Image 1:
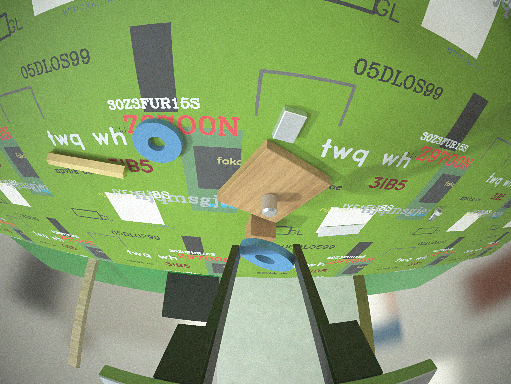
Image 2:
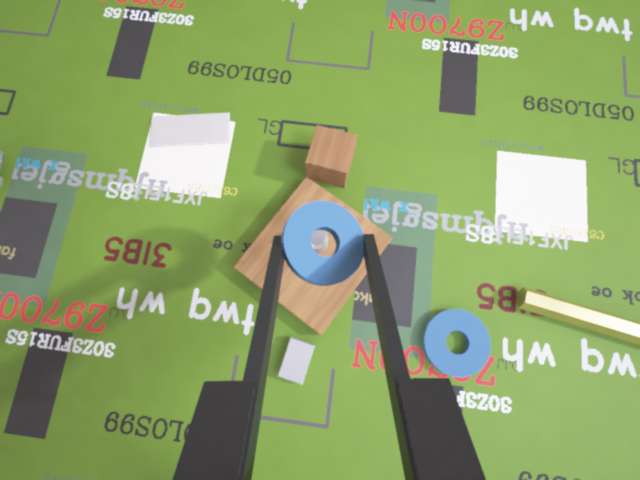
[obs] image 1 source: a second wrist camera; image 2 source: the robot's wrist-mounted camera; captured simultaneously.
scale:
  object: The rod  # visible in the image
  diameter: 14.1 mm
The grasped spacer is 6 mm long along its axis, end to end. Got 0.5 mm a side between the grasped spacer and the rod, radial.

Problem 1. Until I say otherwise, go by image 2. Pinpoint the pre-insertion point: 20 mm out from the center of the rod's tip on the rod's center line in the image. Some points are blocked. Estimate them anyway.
(316, 229)

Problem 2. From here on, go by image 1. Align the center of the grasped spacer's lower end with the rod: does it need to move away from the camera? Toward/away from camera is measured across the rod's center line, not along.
Yes

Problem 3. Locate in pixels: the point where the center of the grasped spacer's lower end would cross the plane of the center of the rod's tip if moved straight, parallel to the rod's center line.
(266, 205)

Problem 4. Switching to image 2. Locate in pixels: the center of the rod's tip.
(317, 237)

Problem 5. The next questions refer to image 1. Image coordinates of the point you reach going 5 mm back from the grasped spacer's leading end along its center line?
(265, 258)

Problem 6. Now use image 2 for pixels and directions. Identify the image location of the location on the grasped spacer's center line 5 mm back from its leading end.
(325, 242)

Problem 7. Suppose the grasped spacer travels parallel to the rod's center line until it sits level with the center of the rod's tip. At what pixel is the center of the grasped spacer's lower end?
(322, 258)

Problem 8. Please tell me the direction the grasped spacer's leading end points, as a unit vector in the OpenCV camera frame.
[-0.32, 0.23, 0.92]

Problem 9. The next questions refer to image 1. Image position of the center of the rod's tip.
(270, 214)

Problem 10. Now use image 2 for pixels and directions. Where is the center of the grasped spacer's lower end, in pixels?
(321, 244)

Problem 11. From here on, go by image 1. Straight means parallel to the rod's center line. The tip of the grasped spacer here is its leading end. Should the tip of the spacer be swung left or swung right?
It should be swung left.

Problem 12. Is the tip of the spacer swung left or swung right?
It's swung right.

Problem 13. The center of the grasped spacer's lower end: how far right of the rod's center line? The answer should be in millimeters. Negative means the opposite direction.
-3.0

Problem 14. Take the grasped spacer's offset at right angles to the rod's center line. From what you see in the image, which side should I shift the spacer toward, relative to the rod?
The right

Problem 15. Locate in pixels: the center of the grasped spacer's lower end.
(267, 252)

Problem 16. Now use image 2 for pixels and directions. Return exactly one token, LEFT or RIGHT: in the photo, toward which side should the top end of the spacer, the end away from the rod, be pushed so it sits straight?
LEFT

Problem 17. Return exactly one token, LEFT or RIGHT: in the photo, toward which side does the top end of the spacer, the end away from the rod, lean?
RIGHT
